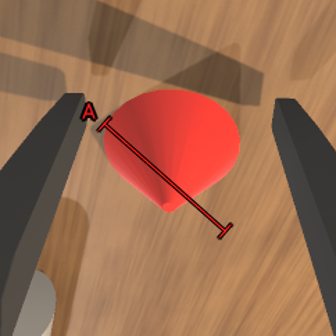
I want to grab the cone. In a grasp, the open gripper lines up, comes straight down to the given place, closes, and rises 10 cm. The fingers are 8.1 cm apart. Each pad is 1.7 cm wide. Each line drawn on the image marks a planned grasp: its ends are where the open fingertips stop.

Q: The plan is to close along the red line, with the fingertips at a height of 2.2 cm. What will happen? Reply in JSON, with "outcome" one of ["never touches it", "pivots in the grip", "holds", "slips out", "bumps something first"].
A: {"outcome": "slips out"}
